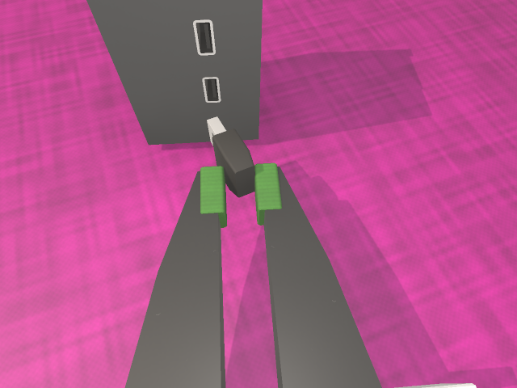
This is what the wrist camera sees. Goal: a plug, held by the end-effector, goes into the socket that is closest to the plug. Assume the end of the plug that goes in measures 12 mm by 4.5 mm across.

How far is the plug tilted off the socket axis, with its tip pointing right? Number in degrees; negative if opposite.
-21
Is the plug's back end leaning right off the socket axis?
yes
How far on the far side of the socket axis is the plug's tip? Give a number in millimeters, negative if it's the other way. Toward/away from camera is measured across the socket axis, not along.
4.9
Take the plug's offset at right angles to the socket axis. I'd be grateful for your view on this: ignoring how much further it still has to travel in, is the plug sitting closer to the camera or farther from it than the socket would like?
farther
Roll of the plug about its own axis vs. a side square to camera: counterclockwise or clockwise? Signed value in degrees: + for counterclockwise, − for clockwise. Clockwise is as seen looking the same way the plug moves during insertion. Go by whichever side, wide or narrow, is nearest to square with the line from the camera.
-16
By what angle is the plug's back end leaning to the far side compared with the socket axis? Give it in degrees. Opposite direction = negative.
-11
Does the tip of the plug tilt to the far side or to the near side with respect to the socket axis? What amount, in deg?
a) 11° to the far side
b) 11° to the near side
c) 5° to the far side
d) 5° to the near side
a
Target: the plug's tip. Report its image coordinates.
[213, 129]
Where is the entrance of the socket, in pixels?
[211, 90]
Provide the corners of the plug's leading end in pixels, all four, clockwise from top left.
[206, 119], [217, 116], [220, 138], [210, 142]
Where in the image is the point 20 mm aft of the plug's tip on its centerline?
[233, 162]
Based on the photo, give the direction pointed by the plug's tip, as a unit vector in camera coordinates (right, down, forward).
[-0.44, -0.71, 0.55]
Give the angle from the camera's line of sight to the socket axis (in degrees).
44
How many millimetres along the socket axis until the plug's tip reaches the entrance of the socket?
16.5 mm
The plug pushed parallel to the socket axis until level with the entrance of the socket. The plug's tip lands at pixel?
[213, 99]
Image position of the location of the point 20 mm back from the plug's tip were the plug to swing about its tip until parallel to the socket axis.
[214, 171]
